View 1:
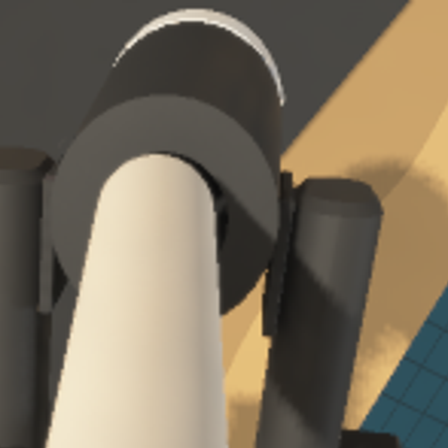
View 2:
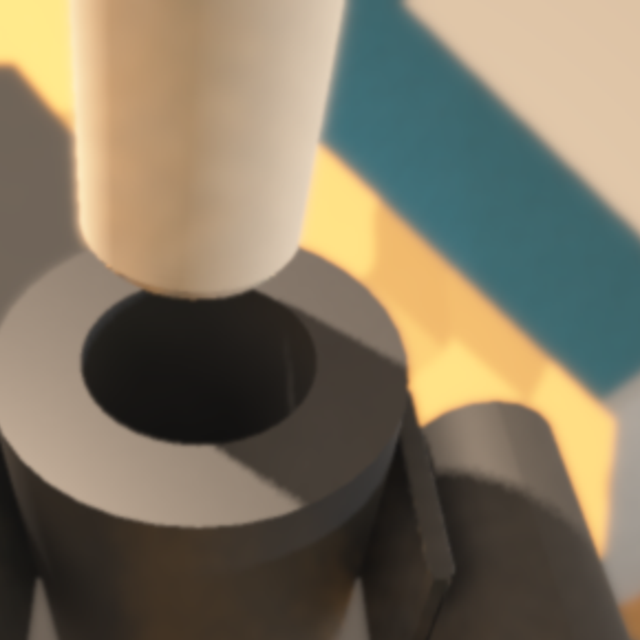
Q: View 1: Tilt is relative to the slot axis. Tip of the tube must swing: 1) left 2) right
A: 2
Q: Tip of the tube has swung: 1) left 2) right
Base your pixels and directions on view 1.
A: 1
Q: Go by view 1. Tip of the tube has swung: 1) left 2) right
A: 1
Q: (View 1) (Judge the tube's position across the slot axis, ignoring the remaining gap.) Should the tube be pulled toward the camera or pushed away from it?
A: pushed
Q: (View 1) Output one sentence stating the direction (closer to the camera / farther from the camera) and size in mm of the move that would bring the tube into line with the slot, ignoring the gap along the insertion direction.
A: Move it 2.7 mm farther from the camera.
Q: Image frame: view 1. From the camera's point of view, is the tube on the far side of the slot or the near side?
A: The near side
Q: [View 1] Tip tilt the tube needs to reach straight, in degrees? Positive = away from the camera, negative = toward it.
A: -2°
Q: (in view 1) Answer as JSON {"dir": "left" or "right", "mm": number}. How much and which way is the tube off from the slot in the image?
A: {"dir": "left", "mm": 1.1}
